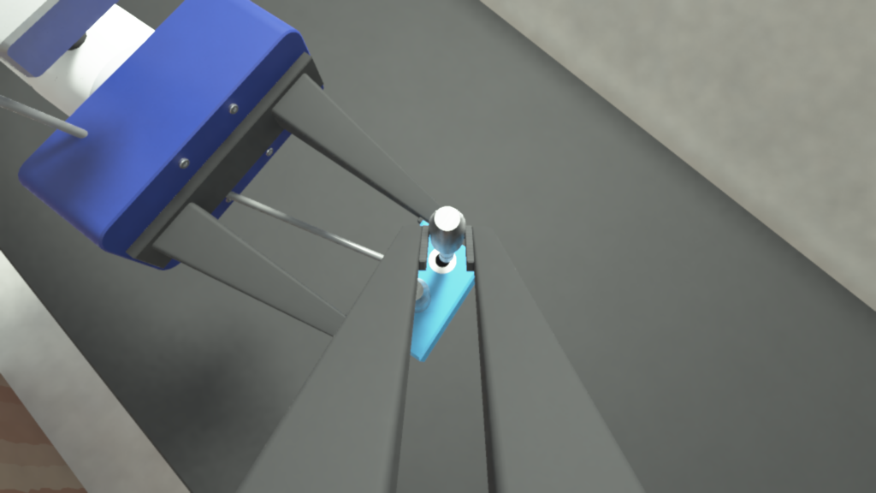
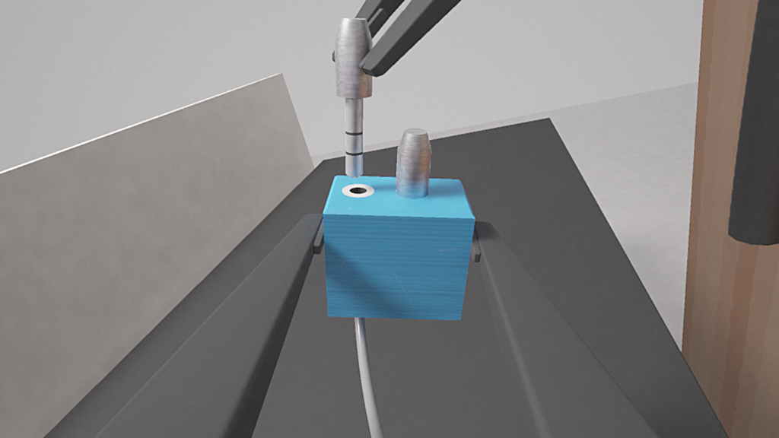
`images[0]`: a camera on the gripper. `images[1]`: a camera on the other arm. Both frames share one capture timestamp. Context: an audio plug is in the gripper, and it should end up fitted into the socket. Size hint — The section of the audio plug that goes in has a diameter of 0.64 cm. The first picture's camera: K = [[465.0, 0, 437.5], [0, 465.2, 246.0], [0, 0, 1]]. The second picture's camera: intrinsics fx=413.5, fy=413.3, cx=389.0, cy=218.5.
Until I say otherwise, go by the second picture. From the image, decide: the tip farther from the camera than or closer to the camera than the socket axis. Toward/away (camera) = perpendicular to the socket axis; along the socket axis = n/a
farther
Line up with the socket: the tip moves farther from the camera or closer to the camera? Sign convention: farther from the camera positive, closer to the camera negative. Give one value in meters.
-0.0013
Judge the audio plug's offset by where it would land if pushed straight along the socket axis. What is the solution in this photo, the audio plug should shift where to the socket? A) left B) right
B
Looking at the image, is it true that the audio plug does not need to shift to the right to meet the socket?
No
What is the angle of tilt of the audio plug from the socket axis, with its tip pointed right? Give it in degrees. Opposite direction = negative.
0
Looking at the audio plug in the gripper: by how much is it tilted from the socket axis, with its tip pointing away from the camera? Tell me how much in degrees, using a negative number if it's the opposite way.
0
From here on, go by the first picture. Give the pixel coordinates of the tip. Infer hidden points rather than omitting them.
(446, 255)
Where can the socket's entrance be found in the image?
(442, 260)
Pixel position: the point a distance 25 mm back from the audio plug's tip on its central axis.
(446, 241)
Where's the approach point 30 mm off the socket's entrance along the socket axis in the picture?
(442, 243)
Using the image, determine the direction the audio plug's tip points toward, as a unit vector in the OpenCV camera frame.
[0.01, 0.24, 0.97]
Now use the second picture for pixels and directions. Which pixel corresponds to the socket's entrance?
(358, 190)
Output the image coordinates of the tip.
(354, 175)
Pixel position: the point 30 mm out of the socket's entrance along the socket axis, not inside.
(358, 112)
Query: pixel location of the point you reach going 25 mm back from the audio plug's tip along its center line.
(354, 109)
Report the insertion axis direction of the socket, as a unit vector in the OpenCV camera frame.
[-0.03, 0.89, 0.46]
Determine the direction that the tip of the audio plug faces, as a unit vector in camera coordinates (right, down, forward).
[-0.04, 0.89, 0.46]
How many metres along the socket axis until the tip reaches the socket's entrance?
0.0056 m
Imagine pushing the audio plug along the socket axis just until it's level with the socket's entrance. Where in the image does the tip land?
(354, 189)
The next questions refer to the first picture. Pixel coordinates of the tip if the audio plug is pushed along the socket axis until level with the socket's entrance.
(446, 258)
